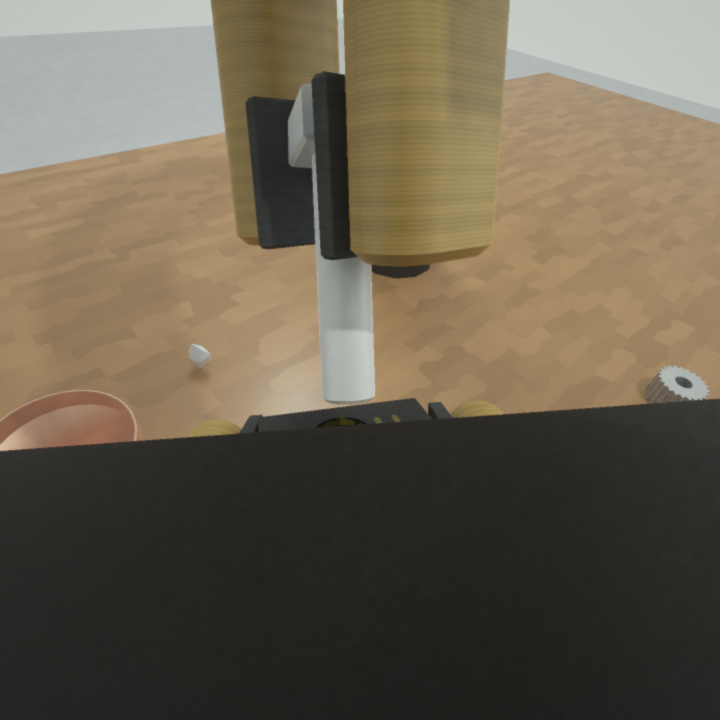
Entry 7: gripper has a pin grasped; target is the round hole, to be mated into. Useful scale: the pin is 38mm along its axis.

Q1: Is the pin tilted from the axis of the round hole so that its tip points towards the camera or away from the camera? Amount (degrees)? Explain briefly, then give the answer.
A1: If it were straight, the pin would be seen about 65° from end-on
It's seen about 79° from end-on
Its rear end leans 79 - 65 = 14° away from the camera, so its tip points towards the camera
=> towards, 14°
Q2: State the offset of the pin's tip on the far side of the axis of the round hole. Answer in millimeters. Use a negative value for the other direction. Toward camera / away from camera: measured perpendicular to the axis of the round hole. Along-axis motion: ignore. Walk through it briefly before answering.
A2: Tip at (348, 399), round hole at (342, 430)
Gap along the axis ≈ 7.4 mm
Pushed straight in, it lands at (350, 447)
Its miss has a component of 17.1 px towards the camera
Scale that way ≈ 3.4 px/mm
Offset = 17.1 / 3.4 = 5.0 mm
=> -5.0
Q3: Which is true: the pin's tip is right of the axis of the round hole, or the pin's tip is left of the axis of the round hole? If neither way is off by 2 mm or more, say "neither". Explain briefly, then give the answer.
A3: Tip at (348, 399), round hole at (342, 430)
Gap along the axis ≈ 7.4 mm
Pushed straight in, it lands at (350, 447)
Its miss has a component of 7.6 px right
Scale that way ≈ 6.75 px/mm
Offset = 7.6 / 6.75 = 1.1 mm
=> neither
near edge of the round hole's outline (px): (342, 444)
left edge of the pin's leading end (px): (326, 400)
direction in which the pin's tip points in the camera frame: [0.03, 0.99, 0.11]
